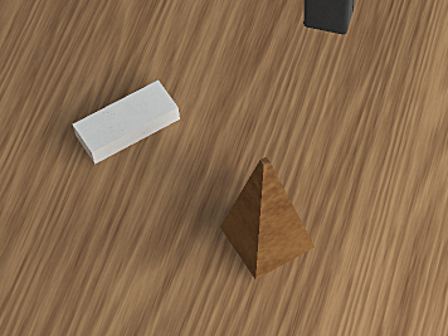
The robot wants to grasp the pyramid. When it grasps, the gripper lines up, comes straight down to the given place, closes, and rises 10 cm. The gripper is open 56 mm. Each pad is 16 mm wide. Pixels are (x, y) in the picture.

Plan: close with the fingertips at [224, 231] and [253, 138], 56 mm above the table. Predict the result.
It slips out as the fingers close.
